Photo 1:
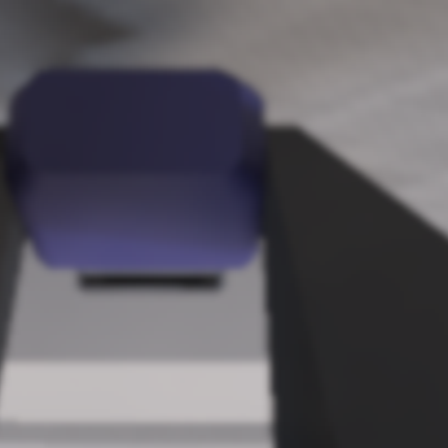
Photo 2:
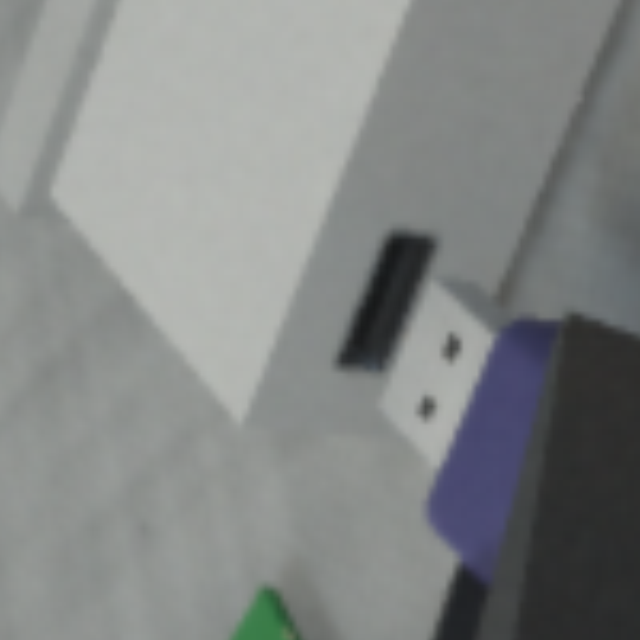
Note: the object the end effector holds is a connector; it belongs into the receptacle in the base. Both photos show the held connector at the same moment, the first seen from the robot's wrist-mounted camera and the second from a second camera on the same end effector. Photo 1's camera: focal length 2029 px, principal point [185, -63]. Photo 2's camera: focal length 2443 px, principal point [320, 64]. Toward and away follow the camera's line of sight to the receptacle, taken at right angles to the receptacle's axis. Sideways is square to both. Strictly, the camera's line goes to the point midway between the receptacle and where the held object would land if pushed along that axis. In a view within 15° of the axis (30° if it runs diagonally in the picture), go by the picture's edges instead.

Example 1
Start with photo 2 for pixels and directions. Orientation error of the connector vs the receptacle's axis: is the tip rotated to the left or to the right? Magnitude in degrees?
0°
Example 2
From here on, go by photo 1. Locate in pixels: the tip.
[150, 246]
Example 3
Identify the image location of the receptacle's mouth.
[151, 261]
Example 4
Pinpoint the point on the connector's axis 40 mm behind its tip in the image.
[133, 124]
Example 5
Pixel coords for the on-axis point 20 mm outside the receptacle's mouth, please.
[144, 211]
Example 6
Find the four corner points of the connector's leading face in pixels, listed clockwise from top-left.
[81, 221], [219, 221], [219, 272], [80, 272]
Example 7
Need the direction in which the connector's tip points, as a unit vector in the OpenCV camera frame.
[0.01, 0.35, 0.94]
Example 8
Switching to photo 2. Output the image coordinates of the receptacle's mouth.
[386, 302]
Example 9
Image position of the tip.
[426, 344]
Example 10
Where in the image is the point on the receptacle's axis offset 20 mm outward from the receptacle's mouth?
[514, 430]
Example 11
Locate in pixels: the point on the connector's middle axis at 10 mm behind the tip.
[491, 409]
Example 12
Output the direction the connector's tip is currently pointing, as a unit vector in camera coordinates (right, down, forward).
[-0.46, -0.40, 0.79]
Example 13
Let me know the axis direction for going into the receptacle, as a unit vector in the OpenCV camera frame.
[-0.46, -0.40, 0.79]
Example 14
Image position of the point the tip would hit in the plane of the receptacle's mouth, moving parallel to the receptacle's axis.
[385, 303]
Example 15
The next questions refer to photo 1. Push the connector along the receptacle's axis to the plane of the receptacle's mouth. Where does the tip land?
[152, 262]
